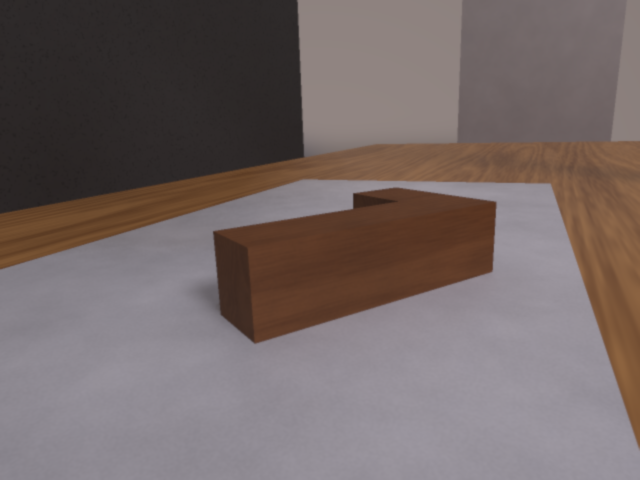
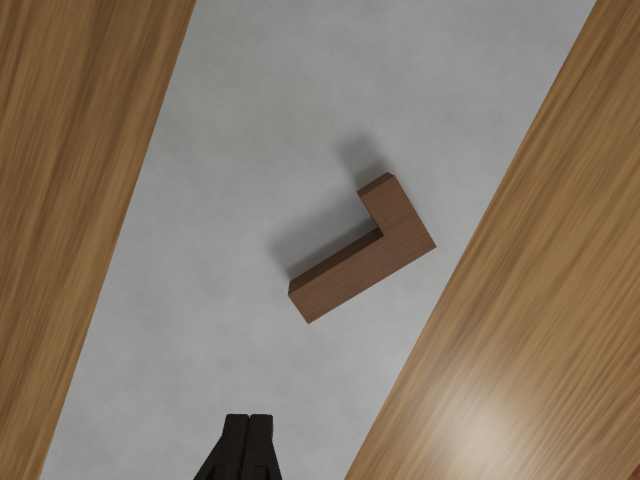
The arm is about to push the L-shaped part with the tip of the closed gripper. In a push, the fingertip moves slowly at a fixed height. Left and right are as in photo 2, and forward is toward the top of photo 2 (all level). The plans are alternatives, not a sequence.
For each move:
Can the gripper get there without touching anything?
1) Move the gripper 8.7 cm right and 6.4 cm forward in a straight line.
Yes
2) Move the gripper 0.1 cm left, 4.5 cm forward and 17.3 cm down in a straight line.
Yes
